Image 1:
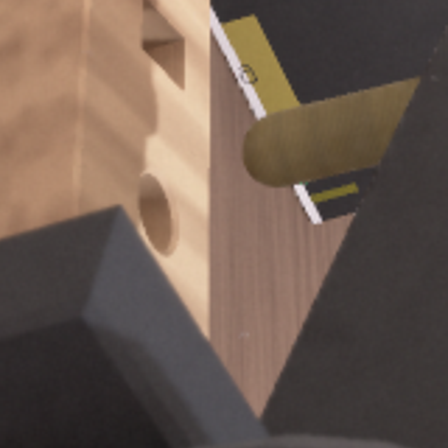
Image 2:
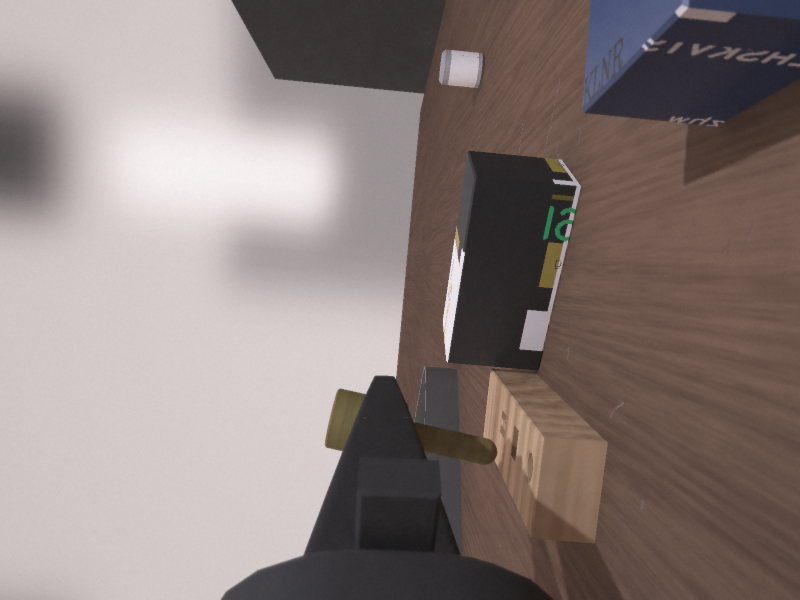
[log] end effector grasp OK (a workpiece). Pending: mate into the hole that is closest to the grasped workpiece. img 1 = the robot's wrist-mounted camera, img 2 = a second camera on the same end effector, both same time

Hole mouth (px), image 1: (159, 211)
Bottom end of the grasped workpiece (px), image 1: (243, 158)
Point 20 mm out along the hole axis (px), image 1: (355, 156)
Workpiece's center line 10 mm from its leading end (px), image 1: (344, 133)
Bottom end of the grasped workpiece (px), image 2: (496, 454)
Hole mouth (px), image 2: (528, 466)
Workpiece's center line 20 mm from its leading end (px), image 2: (424, 438)
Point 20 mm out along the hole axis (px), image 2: (454, 460)
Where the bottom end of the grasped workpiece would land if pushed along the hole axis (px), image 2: (526, 456)
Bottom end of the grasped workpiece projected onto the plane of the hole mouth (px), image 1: (166, 180)

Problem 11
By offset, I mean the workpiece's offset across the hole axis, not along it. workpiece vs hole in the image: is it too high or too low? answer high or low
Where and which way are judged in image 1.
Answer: high

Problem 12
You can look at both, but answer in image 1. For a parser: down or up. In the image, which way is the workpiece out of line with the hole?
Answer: up

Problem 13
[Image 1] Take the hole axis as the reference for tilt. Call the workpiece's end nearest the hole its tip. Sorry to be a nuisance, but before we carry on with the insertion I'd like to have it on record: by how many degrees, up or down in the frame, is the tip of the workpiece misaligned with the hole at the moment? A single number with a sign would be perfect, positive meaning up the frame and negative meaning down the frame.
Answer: +2°

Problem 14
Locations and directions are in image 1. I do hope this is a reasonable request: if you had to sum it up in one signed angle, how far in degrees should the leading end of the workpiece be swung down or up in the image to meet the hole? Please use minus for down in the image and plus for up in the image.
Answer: -2°

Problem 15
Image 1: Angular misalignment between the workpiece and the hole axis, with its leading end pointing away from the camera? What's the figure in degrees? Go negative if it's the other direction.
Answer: -7

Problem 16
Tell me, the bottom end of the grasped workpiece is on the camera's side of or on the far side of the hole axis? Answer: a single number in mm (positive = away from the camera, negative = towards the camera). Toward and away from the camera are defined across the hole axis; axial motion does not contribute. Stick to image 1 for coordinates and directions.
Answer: 3

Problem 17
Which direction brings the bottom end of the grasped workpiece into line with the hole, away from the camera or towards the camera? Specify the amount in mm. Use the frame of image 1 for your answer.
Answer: 3 mm towards

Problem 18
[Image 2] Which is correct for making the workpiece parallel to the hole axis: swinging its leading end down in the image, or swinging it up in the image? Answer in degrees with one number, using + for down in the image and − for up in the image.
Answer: -8

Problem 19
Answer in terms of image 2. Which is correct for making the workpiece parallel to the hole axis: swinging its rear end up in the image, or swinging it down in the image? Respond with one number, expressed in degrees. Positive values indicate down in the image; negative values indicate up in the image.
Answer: 8
